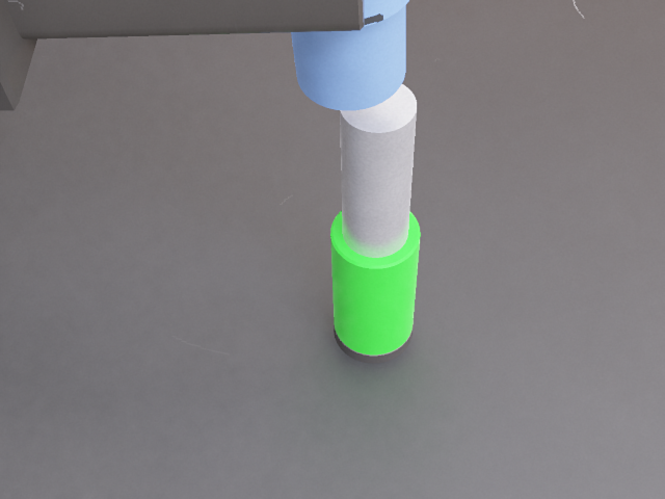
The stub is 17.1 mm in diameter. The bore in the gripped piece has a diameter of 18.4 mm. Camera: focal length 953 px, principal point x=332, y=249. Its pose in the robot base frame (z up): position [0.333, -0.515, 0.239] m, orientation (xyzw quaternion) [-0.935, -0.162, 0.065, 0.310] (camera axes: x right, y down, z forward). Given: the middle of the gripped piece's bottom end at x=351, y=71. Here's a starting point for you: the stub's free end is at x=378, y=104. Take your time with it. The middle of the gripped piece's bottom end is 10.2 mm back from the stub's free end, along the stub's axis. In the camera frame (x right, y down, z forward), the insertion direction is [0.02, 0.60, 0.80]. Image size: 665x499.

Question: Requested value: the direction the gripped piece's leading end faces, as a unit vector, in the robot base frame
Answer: [0.02, 0.05, -1.00]

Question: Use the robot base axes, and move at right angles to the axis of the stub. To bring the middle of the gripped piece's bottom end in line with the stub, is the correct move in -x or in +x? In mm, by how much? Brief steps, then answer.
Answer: Move right ≈ 5.9 mm, along [0.95, 0.32, 0.00]
Move away from the camera ≈ 0.4 mm, along [-0.32, 0.95, 0.00]
x: 5.9 × 0.95 + 0.4 × -0.32 = 5.5 mm
Answer: +x, 5.5 mm

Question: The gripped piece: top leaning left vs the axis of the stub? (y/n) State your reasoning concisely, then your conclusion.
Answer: Leading end at x=351, y=71
10 mm back along its center line: x=348, y=36
If it were straight, that would be at x=350, y=34
The difference has a component of 1.9 px left
At about 4.91 px/mm, that's 1.9 / 4.91 = 0.4 mm
Its top leans asin(0.4 / 10) = 2° that way, so its leading end points right
Answer: Yes

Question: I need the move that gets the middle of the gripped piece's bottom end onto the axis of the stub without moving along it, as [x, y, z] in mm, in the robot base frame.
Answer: [5.5, 2.3, 0.0]

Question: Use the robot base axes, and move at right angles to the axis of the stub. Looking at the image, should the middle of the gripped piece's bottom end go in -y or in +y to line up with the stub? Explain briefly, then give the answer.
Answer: Move right ≈ 5.9 mm, along [0.95, 0.32, 0.00]
Move away from the camera ≈ 0.4 mm, along [-0.32, 0.95, 0.00]
y: 5.9 × 0.32 + 0.4 × 0.95 = 2.3 mm
Answer: +y

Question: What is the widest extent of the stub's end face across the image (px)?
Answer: 77 px

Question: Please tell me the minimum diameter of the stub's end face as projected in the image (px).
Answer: 54 px

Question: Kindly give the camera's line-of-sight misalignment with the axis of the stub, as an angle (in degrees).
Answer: 45 degrees

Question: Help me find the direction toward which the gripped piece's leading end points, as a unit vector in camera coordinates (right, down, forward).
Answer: [0.06, 0.56, 0.82]

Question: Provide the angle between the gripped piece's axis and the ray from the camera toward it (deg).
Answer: 45 degrees

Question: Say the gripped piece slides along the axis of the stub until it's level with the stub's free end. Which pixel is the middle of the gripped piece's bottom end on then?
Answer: x=351, y=106
